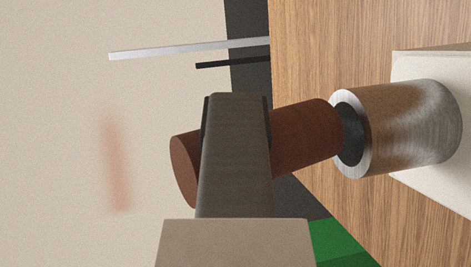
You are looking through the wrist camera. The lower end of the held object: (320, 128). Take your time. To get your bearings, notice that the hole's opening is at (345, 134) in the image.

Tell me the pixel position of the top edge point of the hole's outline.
(340, 101)
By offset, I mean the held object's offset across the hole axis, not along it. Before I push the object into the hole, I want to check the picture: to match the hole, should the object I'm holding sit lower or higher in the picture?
lower
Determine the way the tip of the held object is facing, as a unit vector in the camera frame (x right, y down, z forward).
[0.87, -0.25, 0.43]
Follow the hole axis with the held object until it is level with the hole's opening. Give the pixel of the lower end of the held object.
(338, 125)
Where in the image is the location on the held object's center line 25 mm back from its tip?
(279, 141)
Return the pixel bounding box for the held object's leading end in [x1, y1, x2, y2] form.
[300, 98, 344, 157]
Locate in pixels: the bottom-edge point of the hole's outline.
(351, 167)
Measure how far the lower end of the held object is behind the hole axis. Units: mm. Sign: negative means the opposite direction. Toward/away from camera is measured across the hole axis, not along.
5.3
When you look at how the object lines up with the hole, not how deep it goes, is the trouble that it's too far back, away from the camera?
Yes
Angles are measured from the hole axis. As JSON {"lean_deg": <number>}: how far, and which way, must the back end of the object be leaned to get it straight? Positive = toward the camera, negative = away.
{"lean_deg": -15}
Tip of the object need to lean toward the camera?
Yes
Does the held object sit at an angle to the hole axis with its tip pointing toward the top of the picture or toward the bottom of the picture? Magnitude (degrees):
7 degrees up
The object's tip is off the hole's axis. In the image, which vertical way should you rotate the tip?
Down
